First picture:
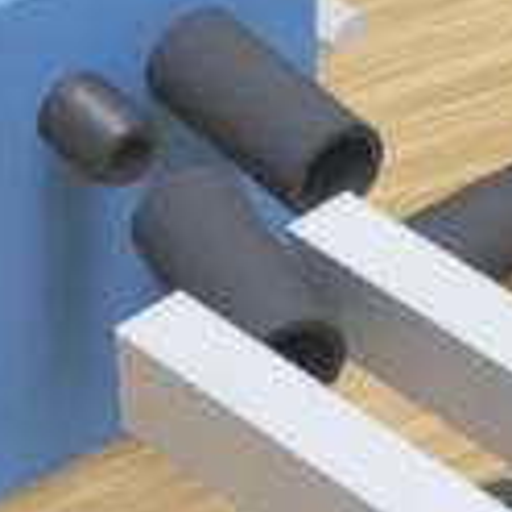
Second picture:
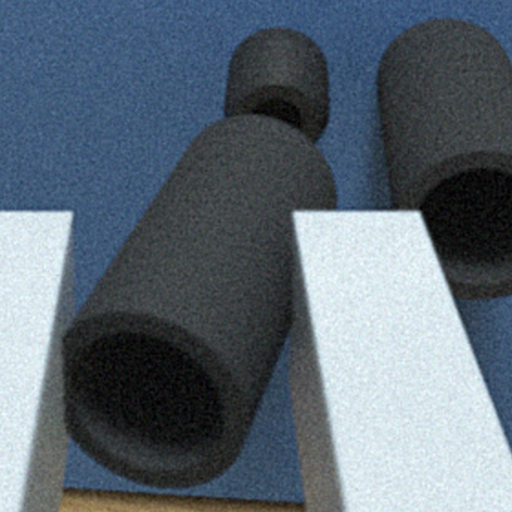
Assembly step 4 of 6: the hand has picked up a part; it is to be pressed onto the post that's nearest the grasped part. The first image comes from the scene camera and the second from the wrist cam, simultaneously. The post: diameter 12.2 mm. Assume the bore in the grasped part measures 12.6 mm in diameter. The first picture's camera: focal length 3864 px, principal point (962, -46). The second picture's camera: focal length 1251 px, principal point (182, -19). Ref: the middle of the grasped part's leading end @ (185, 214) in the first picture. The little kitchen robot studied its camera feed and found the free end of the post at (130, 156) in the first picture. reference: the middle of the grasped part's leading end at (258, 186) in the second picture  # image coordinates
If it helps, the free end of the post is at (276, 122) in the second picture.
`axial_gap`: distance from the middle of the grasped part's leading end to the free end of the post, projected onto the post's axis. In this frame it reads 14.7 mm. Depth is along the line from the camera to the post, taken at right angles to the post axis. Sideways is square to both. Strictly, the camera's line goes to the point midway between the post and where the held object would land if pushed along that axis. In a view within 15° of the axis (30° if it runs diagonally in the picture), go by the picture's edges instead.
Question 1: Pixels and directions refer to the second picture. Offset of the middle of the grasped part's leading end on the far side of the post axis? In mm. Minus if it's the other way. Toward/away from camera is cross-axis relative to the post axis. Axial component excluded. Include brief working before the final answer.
The second picture: leading end at (258, 186), post at (276, 122)
The first picture: leading end at (185, 214), post at (130, 156)
Let g be the gap along the axis, d the offset away from the second picture's camera, and s the offset to the right in the second picture
s ≈ -1.5 mm
In the second picture it looks 6.5 mm out along the axis: 0.44 g + 0.9 d + 0.01 s = 6.5
In the first picture it looks 10.7 mm out along the axis: 0.76 g + 0.52 d + 0.39 s = 10.7
Solving: g = 14.9 mm, d = 0.0 mm
So: 0.0

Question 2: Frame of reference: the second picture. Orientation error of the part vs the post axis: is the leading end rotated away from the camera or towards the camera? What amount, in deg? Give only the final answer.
Towards, 1°

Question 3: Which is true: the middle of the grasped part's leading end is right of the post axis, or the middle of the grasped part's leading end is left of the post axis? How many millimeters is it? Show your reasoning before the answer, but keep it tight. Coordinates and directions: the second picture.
Leading end at (258, 186), post at (276, 122)
Gap along the axis ≈ 14.7 mm
Pushed straight on, it lands at (262, 121)
Its miss has a component of 13.1 px left
Scale that way ≈ 9.0 px/mm
Offset = 13.1 / 9.0 = 1.5 mm
So: Left, 1.5 mm

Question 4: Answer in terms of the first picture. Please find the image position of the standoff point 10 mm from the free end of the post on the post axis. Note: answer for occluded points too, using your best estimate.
(173, 192)

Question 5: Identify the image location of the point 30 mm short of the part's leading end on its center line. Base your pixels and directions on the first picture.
(277, 350)

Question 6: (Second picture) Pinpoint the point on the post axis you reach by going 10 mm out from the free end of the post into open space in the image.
(273, 165)

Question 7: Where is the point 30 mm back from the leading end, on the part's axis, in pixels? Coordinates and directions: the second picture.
(162, 370)

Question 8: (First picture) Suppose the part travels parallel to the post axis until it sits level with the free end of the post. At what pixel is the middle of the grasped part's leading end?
(121, 159)
